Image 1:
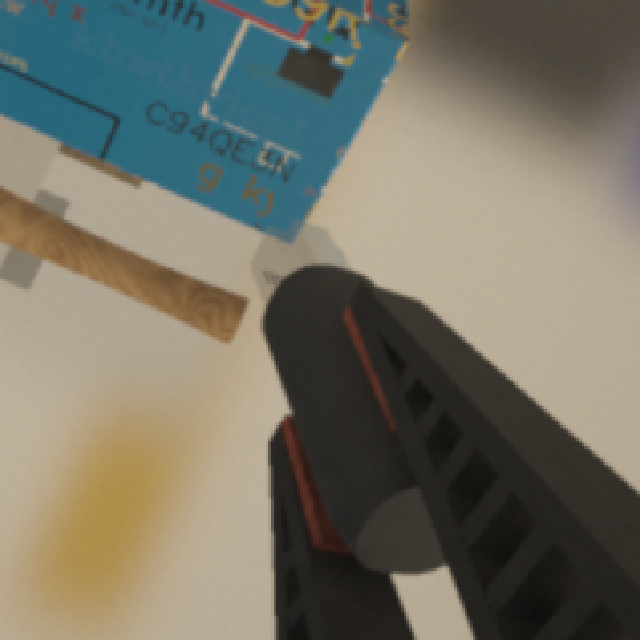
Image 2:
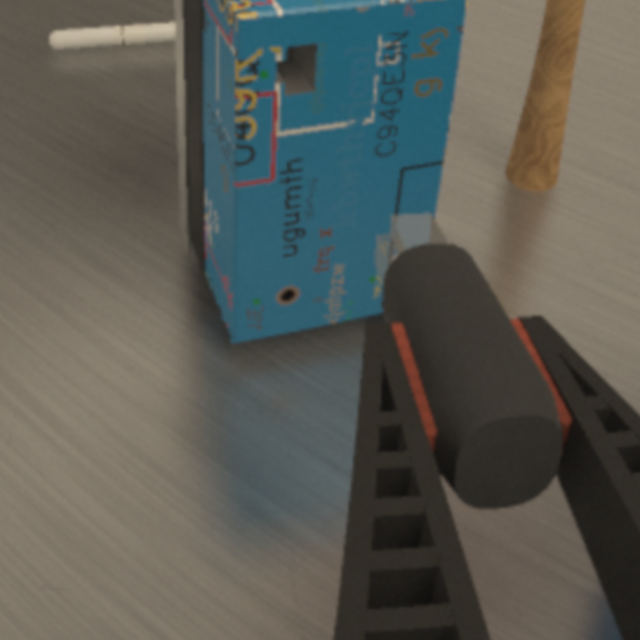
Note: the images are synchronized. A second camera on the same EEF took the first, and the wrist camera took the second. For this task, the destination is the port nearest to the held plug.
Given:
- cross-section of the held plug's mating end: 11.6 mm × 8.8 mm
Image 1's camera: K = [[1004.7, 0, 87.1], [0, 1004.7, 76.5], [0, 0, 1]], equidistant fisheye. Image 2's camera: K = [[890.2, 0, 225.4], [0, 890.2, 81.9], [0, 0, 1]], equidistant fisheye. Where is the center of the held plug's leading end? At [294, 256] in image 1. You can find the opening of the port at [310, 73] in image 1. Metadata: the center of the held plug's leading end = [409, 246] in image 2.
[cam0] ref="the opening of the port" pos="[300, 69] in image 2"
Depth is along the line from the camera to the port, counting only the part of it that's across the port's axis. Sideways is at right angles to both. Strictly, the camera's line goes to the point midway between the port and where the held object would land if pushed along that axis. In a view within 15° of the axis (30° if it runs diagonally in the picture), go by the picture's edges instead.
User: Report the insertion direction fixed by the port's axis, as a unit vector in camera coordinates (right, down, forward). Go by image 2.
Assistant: [-0.26, -0.47, 0.85]

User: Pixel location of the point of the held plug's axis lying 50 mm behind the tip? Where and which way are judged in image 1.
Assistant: [403, 490]

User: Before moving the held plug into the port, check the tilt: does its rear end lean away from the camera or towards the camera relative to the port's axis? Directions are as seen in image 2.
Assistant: Towards

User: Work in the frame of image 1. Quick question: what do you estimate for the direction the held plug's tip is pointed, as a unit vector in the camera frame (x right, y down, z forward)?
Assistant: [-0.05, -0.32, 0.95]

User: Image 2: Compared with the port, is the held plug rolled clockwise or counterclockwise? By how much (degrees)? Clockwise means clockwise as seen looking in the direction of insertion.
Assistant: 0°

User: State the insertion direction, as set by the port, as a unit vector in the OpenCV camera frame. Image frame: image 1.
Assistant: [0.28, -0.44, 0.85]

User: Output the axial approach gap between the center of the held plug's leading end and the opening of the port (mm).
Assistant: 64.9 mm

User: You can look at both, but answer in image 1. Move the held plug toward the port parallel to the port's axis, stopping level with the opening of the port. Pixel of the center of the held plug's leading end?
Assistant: [327, 59]

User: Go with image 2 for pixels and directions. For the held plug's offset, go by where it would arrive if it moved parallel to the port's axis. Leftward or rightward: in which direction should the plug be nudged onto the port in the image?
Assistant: Rightward

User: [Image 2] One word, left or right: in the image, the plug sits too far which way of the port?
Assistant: left

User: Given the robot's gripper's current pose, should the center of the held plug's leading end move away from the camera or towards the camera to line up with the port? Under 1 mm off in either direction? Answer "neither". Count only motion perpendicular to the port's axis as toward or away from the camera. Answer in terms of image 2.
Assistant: Away

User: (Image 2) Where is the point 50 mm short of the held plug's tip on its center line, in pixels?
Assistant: [494, 430]

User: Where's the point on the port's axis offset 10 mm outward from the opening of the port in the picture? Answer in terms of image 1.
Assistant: [306, 96]

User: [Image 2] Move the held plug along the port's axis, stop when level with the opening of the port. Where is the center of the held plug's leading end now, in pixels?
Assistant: [283, 64]

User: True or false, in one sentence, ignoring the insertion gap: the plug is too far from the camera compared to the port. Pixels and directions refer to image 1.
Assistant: False, it is not too far from the camera.
